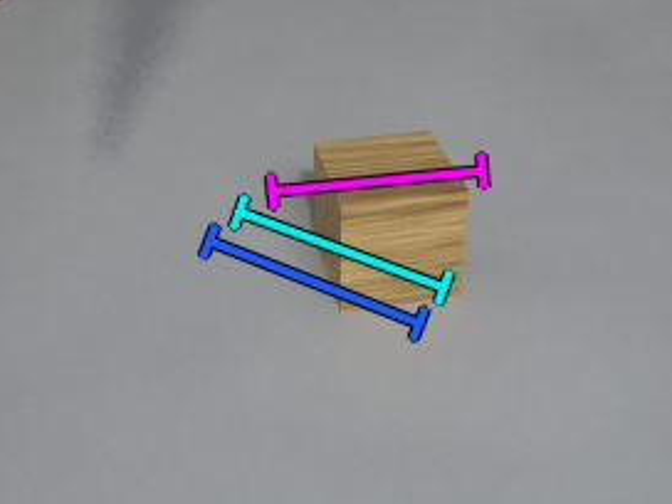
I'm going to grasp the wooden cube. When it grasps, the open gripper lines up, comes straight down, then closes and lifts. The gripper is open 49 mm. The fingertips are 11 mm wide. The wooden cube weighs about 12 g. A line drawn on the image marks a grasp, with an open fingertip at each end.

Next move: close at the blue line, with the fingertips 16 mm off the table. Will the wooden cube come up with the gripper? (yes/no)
no
